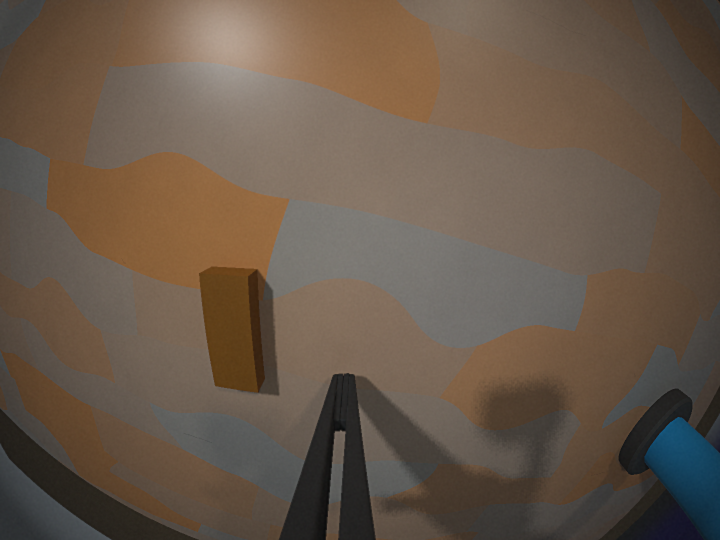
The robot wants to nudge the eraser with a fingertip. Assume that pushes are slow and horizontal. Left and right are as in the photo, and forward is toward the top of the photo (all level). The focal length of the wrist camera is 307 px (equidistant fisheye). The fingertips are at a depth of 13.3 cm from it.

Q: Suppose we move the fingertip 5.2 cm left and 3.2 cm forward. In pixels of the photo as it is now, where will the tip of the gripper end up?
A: (224, 310)

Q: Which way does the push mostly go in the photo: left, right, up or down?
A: left

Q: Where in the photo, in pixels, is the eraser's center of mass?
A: (233, 331)

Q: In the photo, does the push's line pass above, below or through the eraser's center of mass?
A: Above it

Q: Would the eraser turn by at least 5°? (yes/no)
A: yes

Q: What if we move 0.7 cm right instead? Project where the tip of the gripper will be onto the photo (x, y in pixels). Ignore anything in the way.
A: (358, 378)

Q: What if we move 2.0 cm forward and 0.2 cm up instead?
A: (343, 342)

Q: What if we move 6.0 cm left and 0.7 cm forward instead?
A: (219, 359)
